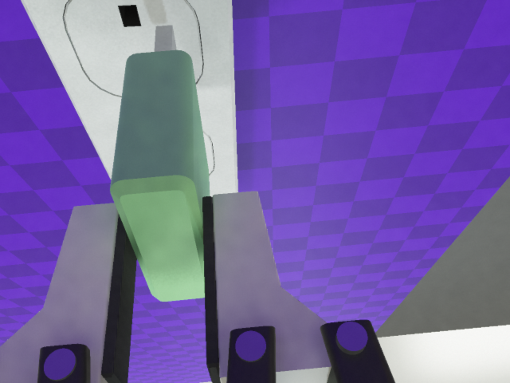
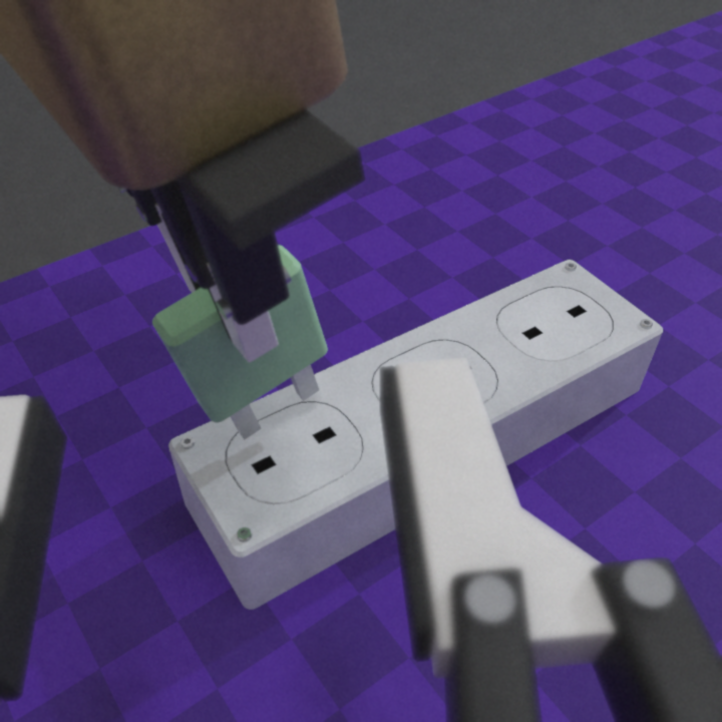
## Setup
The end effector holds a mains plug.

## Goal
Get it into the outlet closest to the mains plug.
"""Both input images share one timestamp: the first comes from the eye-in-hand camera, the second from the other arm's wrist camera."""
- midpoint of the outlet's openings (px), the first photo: (138, 48)
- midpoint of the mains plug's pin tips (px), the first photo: (173, 72)
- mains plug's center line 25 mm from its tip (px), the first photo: (172, 138)
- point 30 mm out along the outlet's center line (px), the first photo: (135, 140)
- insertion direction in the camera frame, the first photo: [-0.08, -0.88, 0.47]
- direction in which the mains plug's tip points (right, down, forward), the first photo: [-0.09, -0.76, 0.64]
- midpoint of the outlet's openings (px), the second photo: (294, 449)
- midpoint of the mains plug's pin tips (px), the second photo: (279, 411)
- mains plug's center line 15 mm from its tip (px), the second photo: (267, 383)
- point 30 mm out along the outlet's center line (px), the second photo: (289, 385)
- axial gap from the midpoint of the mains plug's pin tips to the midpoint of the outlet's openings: 9 mm
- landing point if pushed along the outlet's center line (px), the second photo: (281, 429)
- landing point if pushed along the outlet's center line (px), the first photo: (173, 47)
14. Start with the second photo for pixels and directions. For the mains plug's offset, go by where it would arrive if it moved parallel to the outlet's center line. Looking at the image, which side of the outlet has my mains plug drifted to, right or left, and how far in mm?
Left, 4 mm
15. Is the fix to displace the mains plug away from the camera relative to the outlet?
No
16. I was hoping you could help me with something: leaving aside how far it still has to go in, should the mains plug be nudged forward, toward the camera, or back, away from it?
forward
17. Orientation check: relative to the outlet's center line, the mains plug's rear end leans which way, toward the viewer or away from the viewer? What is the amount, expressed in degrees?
5° toward
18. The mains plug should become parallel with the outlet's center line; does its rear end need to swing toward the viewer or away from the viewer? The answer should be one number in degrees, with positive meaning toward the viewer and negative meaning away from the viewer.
-5
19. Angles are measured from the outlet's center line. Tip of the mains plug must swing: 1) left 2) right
1
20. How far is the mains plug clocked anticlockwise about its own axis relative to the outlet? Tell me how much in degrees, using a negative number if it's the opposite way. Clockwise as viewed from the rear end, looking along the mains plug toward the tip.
1
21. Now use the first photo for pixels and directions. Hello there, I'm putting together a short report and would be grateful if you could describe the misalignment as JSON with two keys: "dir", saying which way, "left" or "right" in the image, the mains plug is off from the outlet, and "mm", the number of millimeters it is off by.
{"dir": "right", "mm": 9}
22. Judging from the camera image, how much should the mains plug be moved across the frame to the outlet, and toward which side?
9 mm toward the left
